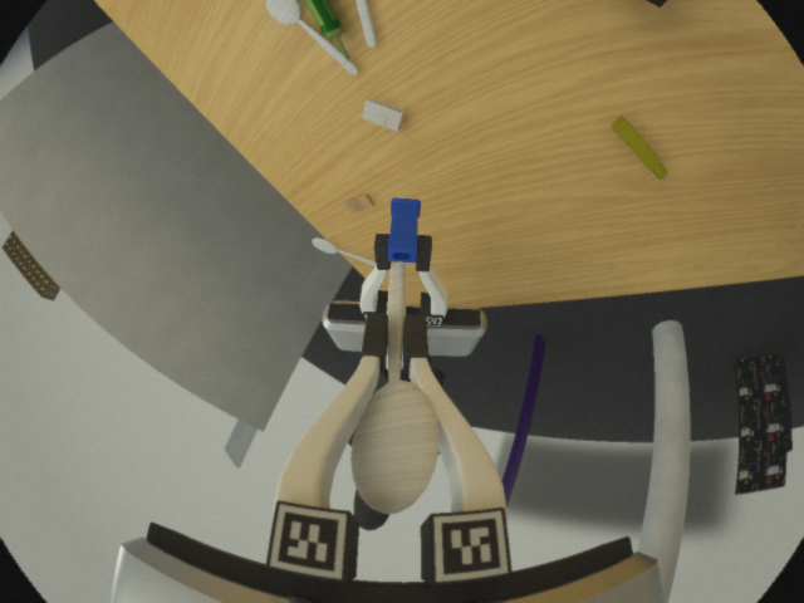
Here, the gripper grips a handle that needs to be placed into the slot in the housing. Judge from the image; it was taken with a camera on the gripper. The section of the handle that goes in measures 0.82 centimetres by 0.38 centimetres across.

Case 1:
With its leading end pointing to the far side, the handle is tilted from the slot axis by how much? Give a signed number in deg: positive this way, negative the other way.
20
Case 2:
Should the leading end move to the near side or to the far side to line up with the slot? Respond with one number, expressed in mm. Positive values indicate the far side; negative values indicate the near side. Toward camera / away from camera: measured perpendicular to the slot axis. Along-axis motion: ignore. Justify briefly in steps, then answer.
Leading end at (398, 264), slot at (402, 256)
Gap along the axis ≈ 3.5 mm
Pushed straight in, it lands at (398, 259)
Its miss has a component of 2.9 px to the far side
Scale that way ≈ 1.25 px/mm
Offset = 2.9 / 1.25 = 2.3 mm
Final answer: -2.3
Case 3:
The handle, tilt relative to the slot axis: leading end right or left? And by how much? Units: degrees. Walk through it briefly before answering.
Leading end at (398, 264)
50 mm back along its center line: (395, 334)
If it were straight, that would be at (390, 358)
The difference has a component of 3.2 px right
At about 2.53 px/mm, that's 3.2 / 2.53 = 1.3 mm
Its tail end leans asin(1.3 / 50) = 1° that way, so its leading end points left
Final answer: 1 degree left
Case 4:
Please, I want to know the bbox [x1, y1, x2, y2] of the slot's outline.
[392, 252, 411, 260]
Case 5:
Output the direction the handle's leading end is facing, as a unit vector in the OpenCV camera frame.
[0.01, -0.62, 0.78]
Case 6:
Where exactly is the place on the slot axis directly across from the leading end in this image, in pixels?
(401, 261)
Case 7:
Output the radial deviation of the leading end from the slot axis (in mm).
2.9
